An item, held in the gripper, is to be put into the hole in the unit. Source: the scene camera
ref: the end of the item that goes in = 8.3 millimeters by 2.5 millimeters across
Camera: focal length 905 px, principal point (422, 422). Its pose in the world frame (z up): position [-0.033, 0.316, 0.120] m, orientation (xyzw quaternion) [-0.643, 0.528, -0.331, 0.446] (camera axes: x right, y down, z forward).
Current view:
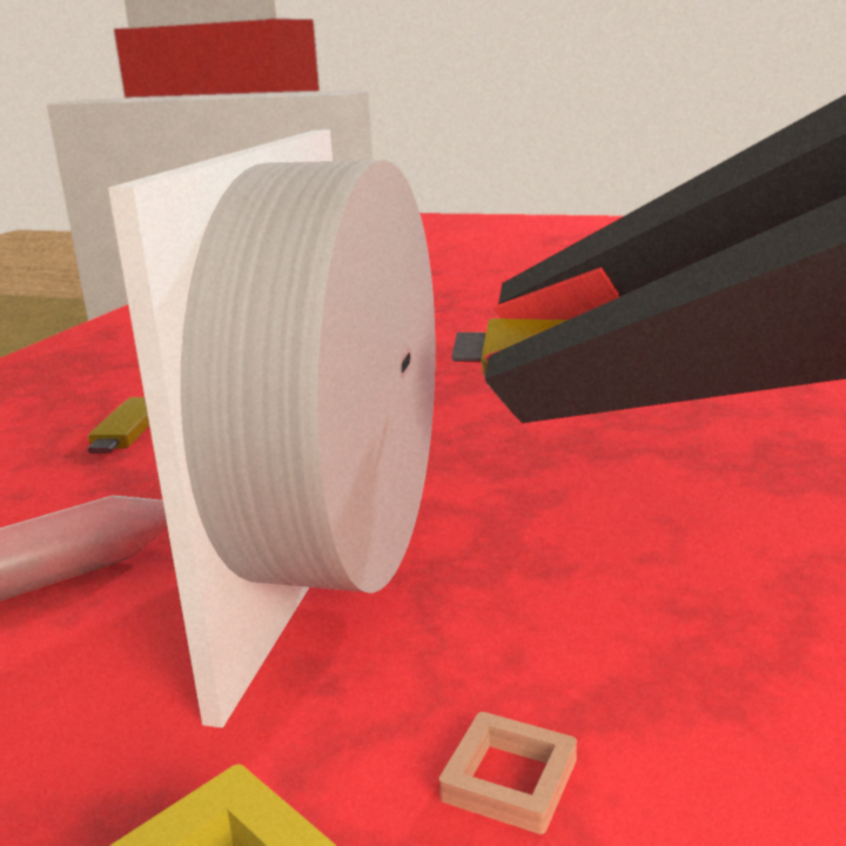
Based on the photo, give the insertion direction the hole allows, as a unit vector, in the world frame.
[0.00, 1.00, 0.00]

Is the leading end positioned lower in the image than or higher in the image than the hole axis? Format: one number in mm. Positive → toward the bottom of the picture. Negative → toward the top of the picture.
-3.9

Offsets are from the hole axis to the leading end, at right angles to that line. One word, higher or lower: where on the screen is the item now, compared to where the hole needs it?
higher

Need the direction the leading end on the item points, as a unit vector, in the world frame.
[0.00, 1.00, 0.00]

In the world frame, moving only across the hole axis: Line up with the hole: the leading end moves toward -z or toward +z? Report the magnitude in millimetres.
-z, 3.5 mm

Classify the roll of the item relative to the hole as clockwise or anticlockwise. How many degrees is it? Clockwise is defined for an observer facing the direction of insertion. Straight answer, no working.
anticlockwise, 28.3 degrees

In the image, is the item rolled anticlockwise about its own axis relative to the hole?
yes
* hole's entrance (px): (405, 362)
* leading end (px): (454, 346)
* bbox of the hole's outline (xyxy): [400, 352, 410, 373]
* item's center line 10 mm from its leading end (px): (499, 347)
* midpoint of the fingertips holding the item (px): (506, 353)
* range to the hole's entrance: 20.4 cm
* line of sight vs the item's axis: 78.8 degrees
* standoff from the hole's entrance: 11.0 mm
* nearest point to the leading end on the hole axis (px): (453, 364)
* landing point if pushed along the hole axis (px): (406, 345)
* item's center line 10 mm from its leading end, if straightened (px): (499, 347)
